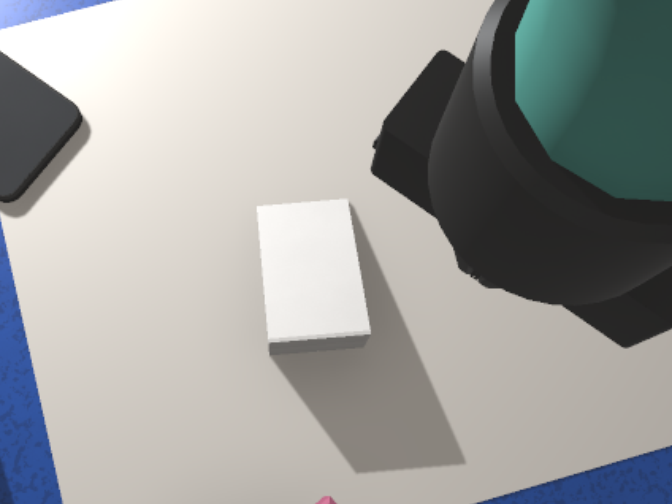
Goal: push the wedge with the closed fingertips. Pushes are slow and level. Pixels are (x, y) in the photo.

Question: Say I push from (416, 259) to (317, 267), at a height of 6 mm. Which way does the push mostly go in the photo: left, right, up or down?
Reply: left

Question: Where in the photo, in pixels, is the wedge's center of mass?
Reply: (312, 291)

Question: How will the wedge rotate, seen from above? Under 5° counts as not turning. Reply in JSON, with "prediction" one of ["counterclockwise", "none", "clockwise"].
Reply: {"prediction": "counterclockwise"}
